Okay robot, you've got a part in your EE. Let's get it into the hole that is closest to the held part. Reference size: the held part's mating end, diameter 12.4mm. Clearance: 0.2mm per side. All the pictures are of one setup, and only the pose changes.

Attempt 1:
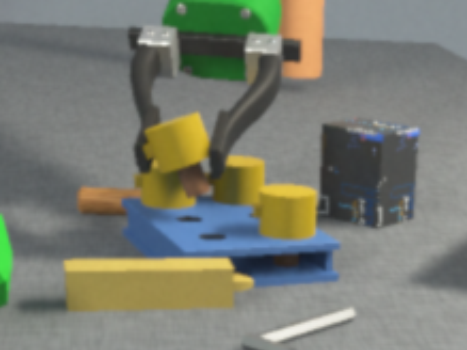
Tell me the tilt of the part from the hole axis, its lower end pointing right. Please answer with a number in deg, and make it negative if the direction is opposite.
21
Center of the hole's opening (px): (189, 219)
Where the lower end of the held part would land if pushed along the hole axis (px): (199, 220)

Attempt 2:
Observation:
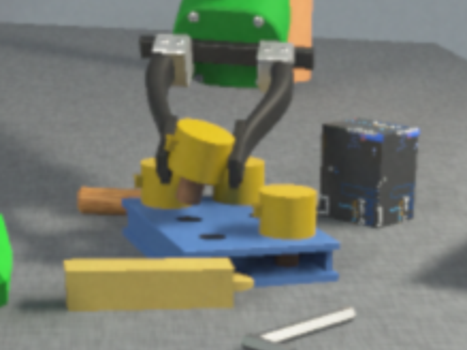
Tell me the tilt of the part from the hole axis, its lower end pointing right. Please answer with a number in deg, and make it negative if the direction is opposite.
-14
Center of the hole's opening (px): (189, 219)
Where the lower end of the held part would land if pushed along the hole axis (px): (188, 221)

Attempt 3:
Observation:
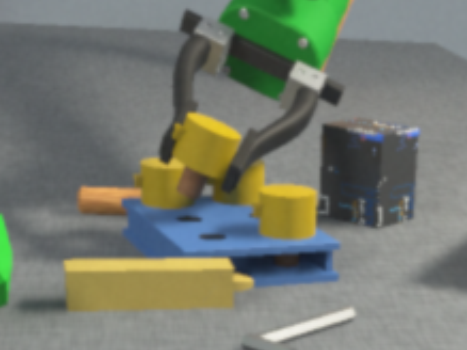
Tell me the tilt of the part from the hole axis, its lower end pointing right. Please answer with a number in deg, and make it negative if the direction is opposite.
-21
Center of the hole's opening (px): (189, 219)
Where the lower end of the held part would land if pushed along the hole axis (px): (188, 220)

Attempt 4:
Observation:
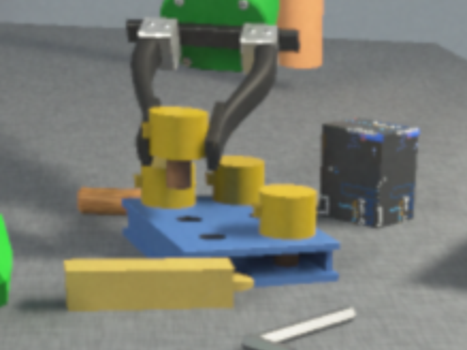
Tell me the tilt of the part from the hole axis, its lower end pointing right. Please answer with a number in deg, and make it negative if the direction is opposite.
-1
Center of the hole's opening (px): (189, 219)
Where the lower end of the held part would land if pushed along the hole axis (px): (179, 218)

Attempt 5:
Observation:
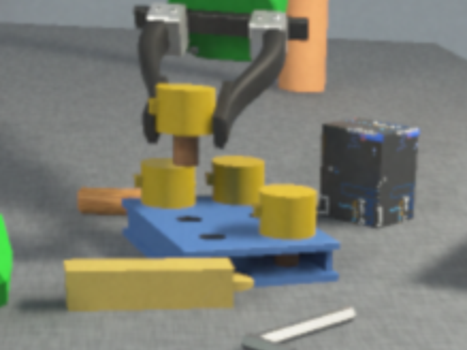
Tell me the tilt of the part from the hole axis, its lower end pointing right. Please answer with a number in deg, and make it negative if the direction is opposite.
-1
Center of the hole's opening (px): (189, 219)
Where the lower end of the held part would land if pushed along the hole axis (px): (186, 221)

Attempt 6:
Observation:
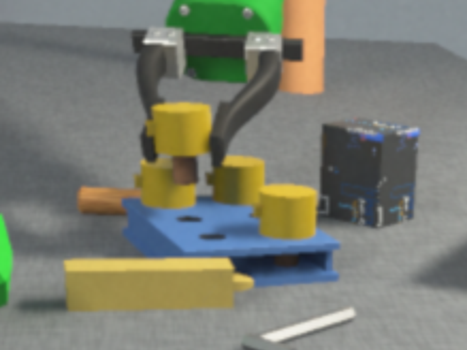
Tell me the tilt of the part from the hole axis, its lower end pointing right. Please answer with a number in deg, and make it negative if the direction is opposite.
3
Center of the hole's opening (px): (189, 219)
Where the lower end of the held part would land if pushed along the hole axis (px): (186, 217)

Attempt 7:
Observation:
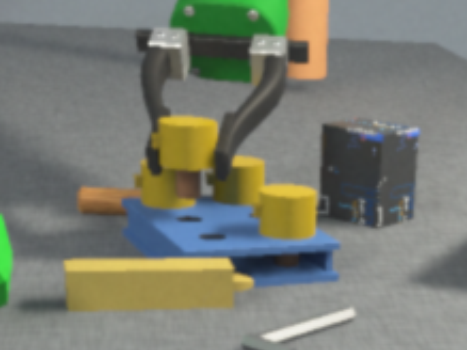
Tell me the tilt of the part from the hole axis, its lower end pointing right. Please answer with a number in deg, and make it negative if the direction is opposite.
0
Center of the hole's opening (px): (189, 219)
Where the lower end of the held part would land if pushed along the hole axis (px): (189, 219)

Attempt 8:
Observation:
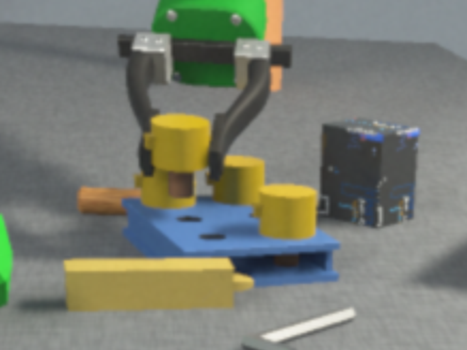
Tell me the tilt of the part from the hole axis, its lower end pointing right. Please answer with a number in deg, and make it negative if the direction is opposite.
0
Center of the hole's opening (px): (189, 219)
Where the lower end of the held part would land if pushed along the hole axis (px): (181, 218)
